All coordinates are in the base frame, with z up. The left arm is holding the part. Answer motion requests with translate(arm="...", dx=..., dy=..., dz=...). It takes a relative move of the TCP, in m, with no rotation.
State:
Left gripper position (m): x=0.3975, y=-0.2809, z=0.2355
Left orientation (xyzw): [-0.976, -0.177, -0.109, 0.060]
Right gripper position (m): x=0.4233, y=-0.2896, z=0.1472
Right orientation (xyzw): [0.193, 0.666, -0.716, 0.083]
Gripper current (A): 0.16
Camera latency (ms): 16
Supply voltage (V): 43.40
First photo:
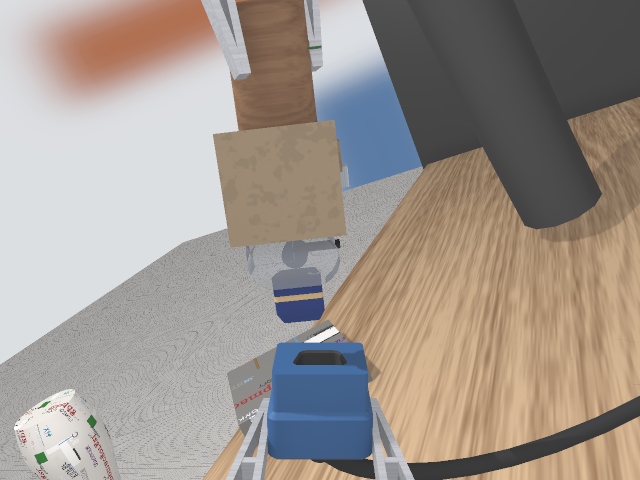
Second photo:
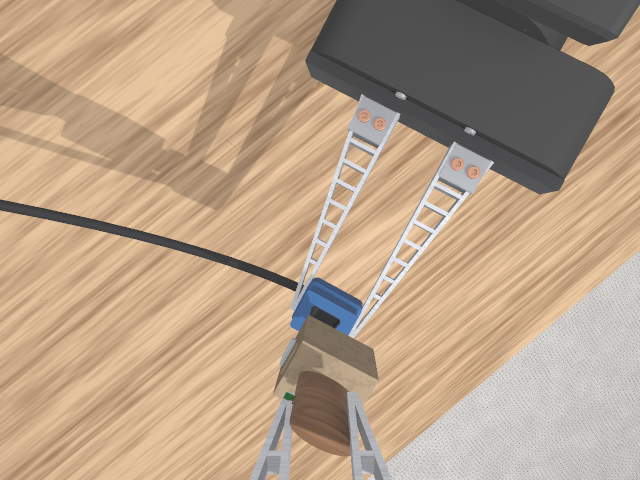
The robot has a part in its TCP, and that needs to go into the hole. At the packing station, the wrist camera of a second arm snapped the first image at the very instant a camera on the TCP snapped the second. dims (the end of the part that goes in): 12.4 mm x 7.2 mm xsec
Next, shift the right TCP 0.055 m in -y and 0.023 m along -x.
translate(arm="right", dx=-0.0230, dy=-0.0550, dz=0.0000)
